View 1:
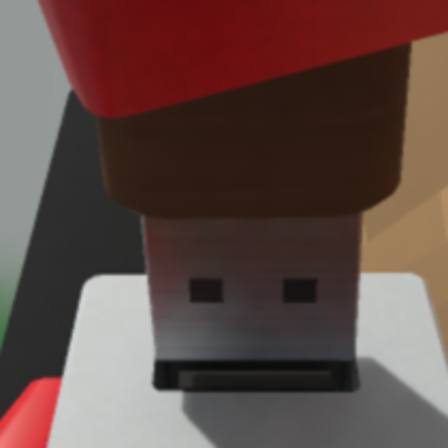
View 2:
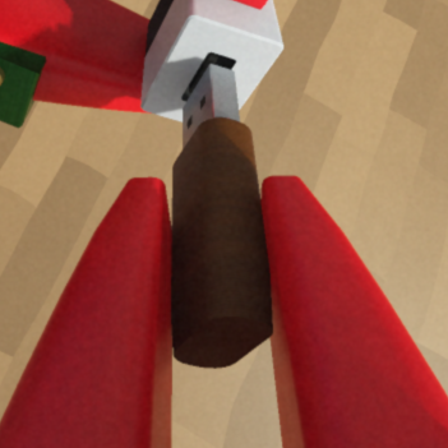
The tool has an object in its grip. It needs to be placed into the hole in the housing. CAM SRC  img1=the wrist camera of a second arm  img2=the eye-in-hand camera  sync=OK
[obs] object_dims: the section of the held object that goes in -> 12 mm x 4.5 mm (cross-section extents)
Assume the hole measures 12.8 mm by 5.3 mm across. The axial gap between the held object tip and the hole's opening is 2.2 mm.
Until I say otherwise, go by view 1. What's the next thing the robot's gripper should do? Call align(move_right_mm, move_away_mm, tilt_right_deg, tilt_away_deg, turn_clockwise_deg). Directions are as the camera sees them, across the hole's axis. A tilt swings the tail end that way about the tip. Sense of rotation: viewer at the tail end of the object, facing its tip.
align(0.0, 0.1, 0, 0, 0)
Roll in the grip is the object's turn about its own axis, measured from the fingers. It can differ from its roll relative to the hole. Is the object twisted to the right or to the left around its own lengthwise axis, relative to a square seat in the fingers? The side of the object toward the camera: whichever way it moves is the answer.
left
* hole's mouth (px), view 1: [254, 359]
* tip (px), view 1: [253, 335]
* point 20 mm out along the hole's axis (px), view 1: [247, 83]
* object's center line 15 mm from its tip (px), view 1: [248, 129]
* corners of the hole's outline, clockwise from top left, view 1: [157, 329], [351, 329], [361, 392], [150, 391]
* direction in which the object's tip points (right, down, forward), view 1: [0.07, 0.87, 0.50]
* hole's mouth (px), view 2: [207, 80]
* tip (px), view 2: [207, 89]
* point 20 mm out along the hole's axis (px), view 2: [213, 183]
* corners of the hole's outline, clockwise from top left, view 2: [208, 50], [238, 60], [206, 107], [179, 99]
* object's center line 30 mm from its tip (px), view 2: [217, 272]
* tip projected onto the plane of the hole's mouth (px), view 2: [207, 80]
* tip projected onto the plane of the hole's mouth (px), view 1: [254, 360]
